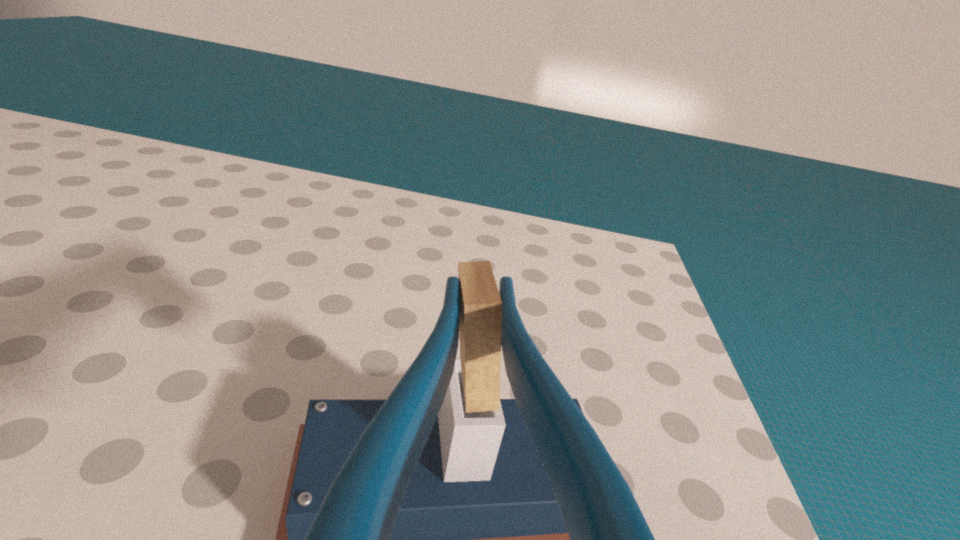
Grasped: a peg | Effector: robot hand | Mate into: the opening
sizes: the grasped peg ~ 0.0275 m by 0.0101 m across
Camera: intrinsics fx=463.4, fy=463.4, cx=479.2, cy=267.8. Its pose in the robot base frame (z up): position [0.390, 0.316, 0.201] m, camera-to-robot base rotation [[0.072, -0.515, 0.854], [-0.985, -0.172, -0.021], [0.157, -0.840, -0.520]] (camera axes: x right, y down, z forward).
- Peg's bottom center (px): (478, 381)
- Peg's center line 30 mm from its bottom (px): (478, 301)
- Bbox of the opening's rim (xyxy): [456, 361, 493, 416]
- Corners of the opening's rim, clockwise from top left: (456, 361), (482, 361), (493, 416), (464, 416)
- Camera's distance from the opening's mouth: 18.7 cm
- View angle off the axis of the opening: 44.4°
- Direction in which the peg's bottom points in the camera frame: [0.00, 0.90, 0.43]
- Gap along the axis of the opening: 23.6 mm
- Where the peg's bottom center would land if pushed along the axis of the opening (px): (467, 429)
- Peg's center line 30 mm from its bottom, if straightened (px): (494, 308)

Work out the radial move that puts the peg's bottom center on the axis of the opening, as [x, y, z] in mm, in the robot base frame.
[20.3, -0.4, 0.0]

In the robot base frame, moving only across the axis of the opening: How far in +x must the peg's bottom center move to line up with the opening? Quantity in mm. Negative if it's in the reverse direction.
20.3

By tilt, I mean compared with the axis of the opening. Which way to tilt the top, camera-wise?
Toward the camera.

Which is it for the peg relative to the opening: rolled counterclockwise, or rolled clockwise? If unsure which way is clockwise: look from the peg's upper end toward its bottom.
Clockwise

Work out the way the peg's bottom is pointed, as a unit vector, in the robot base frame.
[-0.10, -0.16, -0.98]

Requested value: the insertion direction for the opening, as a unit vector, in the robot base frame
[0.00, 0.00, -1.00]

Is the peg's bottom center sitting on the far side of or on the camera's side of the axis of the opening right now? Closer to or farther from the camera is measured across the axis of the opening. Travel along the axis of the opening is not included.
Camera's side

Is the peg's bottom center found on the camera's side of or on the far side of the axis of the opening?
Camera's side

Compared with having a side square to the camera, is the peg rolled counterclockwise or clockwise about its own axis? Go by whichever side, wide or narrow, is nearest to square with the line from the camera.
Counterclockwise

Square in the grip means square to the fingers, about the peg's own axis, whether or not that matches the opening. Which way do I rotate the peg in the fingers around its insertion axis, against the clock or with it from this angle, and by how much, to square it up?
With the clock, 5.8°
